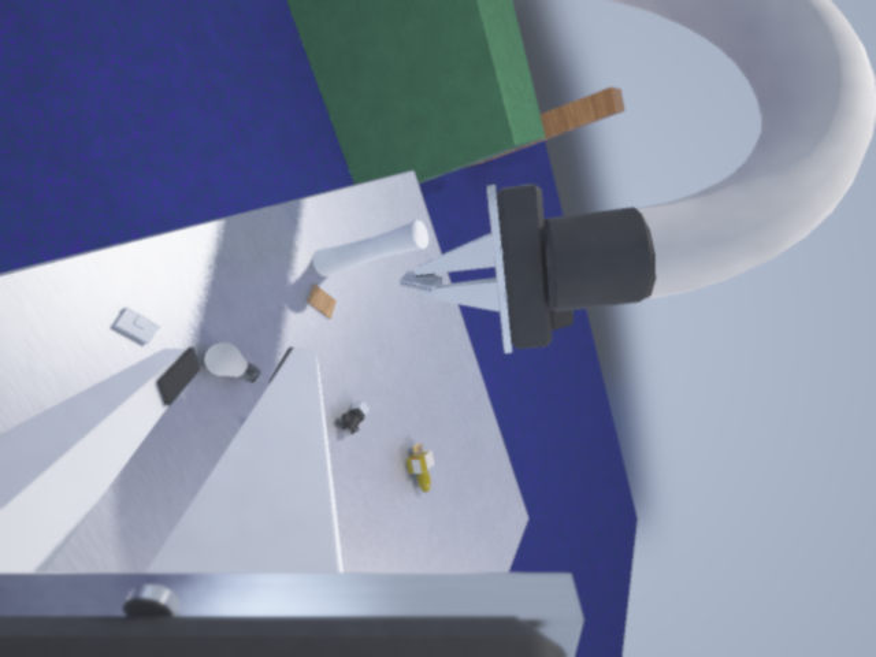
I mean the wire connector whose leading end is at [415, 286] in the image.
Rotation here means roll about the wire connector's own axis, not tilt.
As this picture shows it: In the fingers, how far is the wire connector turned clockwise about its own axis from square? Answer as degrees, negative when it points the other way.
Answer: 14

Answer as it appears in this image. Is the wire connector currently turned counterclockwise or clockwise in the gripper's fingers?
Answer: Clockwise

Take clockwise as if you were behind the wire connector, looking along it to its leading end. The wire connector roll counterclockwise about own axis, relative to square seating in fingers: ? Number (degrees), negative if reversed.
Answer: 14

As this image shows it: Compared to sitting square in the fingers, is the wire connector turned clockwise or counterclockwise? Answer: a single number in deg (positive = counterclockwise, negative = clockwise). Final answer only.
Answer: -14
